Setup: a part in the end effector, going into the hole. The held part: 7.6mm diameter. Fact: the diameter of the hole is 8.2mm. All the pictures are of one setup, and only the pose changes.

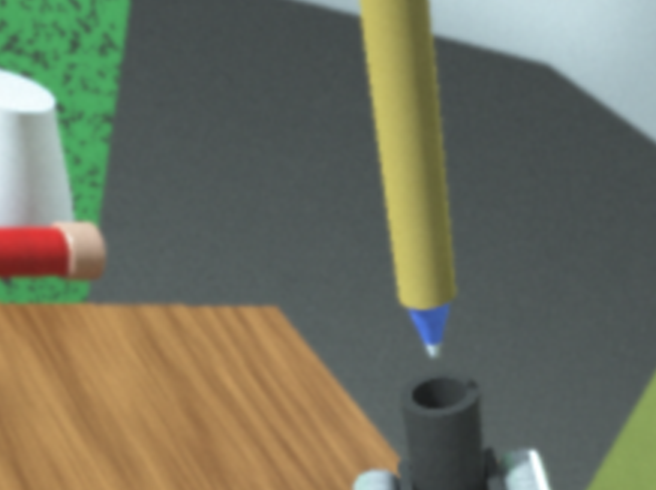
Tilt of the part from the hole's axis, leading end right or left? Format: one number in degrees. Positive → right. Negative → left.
0

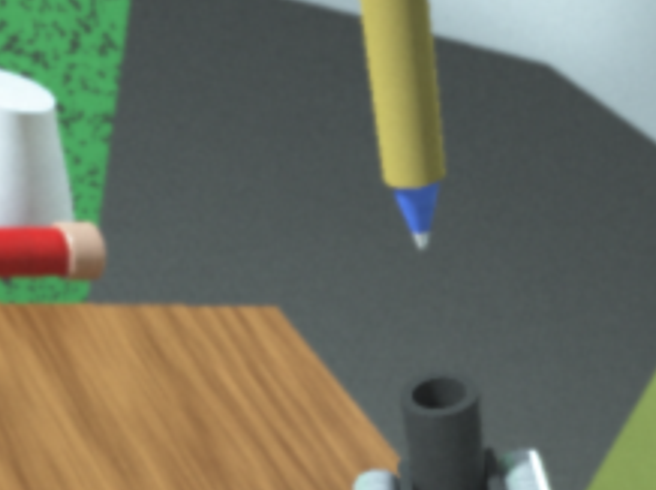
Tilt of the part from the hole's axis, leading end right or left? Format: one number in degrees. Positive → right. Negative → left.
0

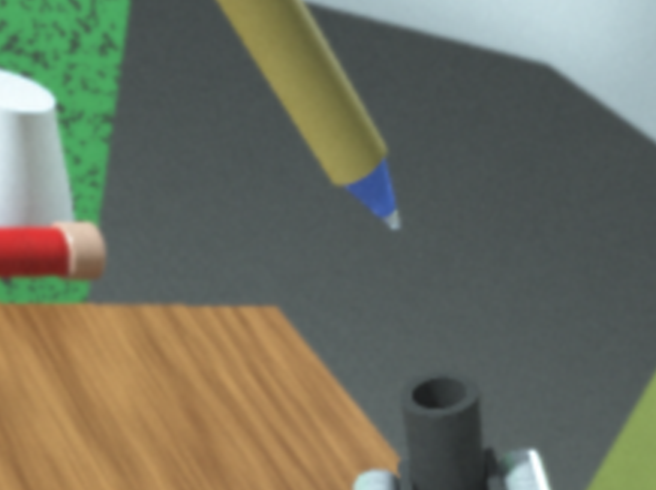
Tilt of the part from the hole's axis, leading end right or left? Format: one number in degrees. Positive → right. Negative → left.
22

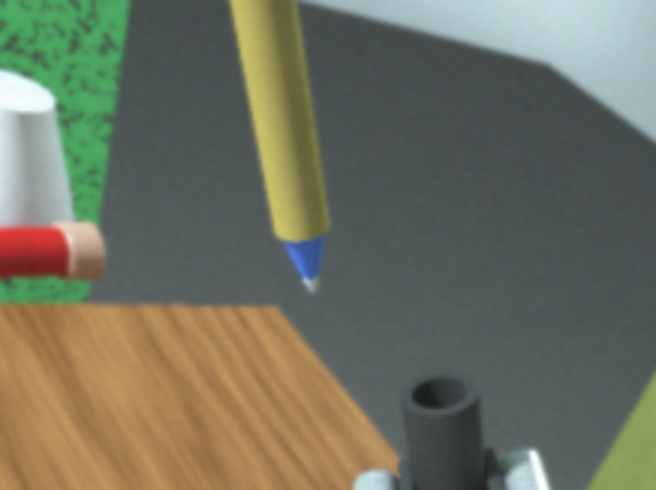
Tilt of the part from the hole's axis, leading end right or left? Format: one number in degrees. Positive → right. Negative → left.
-2

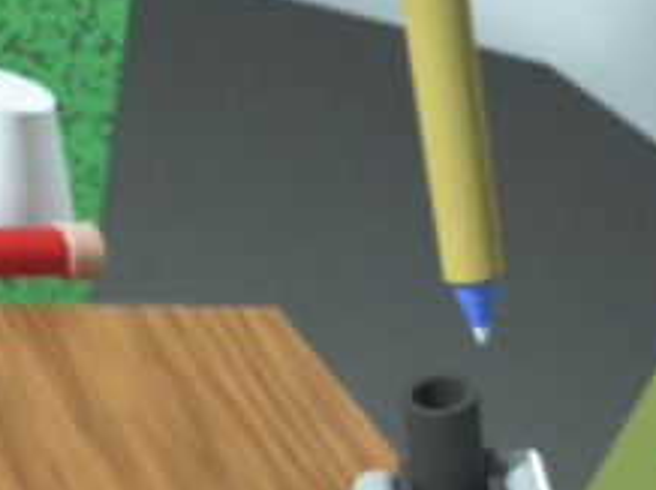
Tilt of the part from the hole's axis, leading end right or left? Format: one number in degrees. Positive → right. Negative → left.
3

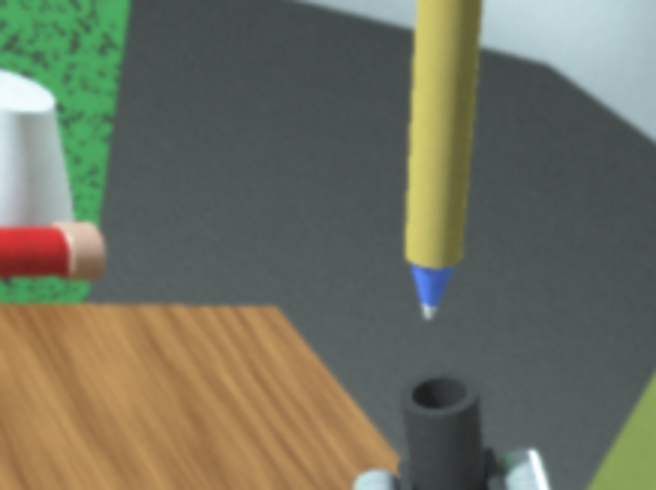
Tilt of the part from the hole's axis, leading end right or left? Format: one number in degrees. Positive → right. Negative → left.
-9

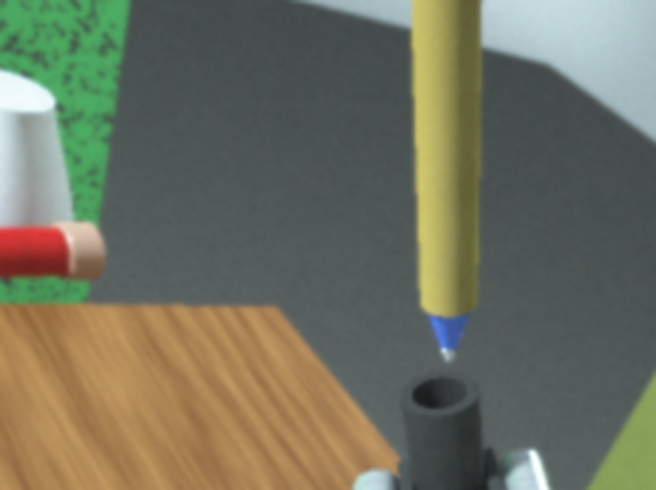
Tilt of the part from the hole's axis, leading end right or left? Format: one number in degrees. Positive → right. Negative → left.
-5

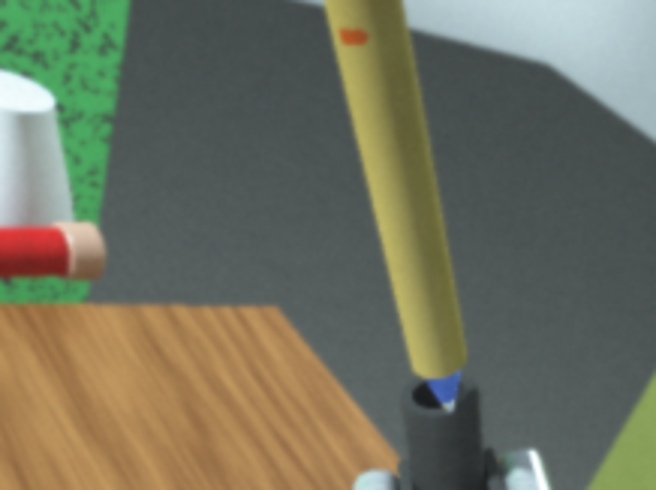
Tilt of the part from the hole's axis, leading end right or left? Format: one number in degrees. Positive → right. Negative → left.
4
